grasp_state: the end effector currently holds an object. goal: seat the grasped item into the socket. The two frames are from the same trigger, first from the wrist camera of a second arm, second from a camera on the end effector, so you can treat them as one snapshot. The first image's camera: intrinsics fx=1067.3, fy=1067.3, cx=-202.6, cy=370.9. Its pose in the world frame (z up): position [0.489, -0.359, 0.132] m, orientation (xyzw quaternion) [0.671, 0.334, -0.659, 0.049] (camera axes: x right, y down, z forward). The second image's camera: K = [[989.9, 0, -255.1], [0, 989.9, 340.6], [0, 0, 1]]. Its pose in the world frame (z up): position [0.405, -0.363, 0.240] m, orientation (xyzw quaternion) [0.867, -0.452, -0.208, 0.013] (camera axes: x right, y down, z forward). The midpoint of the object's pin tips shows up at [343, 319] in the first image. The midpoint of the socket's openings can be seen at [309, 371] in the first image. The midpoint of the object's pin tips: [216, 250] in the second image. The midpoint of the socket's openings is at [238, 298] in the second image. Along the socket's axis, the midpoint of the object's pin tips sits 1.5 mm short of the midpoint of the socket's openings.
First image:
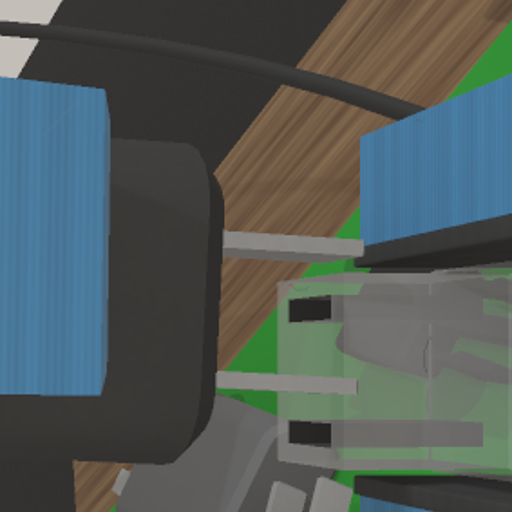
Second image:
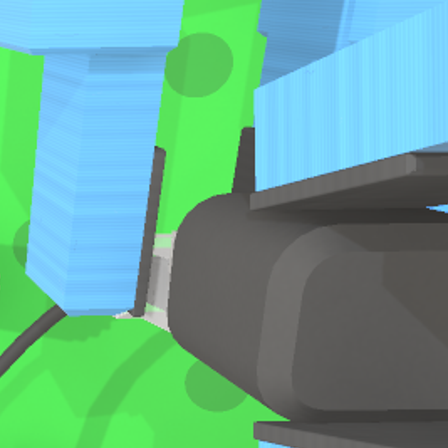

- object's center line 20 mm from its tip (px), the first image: [138, 307]
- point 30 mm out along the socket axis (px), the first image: [24, 371]
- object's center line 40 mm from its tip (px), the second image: [369, 315]
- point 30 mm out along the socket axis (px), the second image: [359, 343]
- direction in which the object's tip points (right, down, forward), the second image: [0.02, -0.27, 0.96]
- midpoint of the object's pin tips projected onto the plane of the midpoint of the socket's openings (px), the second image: [211, 248]
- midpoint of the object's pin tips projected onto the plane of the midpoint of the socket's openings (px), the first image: [358, 319]
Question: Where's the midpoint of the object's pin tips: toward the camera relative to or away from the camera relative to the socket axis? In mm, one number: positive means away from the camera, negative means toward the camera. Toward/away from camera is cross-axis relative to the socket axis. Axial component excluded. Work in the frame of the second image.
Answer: -7.2
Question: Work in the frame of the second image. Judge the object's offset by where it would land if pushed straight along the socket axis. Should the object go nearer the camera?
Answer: No
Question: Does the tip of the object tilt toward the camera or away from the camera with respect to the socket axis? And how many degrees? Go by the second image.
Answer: away, 2 degrees
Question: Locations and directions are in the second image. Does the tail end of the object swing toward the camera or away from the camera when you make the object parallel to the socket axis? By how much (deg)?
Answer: away, 2 degrees
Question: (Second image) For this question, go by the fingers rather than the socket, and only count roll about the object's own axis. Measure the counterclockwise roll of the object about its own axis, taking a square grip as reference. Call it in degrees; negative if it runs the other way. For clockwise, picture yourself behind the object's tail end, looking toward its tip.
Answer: -1
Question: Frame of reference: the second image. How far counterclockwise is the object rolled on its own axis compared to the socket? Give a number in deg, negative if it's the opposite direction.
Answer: 0
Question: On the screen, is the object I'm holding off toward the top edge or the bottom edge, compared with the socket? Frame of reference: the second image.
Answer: top
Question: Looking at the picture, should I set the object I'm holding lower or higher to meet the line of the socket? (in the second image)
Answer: lower
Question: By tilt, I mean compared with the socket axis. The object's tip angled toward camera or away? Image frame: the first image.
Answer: toward
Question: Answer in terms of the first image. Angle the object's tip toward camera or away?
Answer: away
